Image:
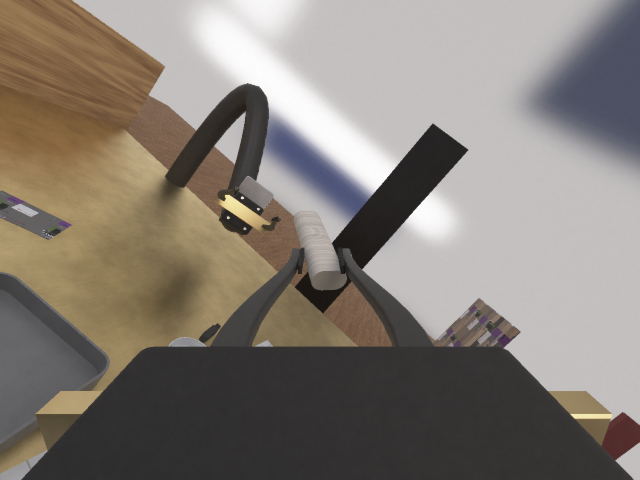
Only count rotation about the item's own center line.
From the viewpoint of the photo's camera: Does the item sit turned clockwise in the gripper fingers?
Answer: Yes
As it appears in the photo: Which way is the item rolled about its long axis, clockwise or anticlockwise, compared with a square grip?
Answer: Clockwise
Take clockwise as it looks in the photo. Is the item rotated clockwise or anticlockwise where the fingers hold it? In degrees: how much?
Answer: Clockwise, 9°
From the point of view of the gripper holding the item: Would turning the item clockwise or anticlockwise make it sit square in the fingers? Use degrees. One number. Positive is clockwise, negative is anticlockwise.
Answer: -9
